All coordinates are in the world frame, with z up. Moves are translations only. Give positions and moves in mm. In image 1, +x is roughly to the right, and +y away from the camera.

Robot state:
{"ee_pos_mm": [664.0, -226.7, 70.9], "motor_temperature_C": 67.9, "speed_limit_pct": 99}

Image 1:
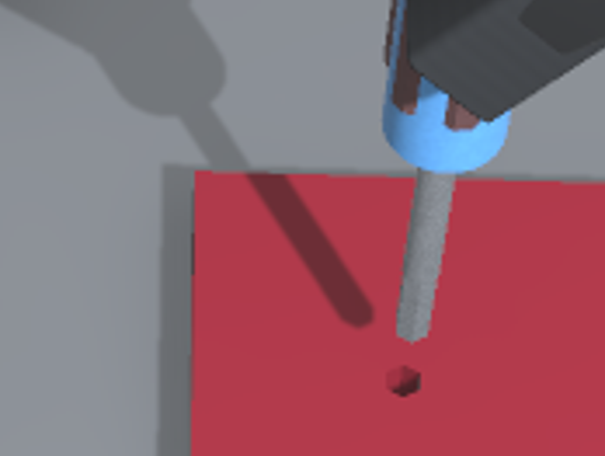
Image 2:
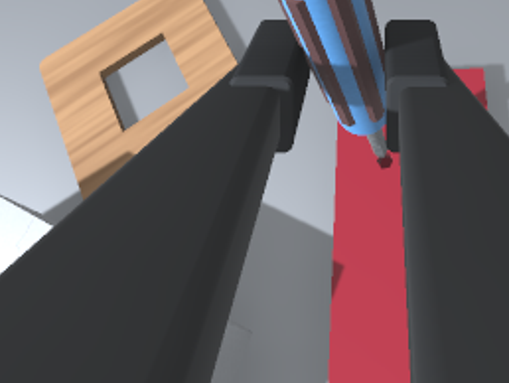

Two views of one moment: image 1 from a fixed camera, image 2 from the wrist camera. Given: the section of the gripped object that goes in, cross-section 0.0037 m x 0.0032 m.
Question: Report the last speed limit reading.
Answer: 99%
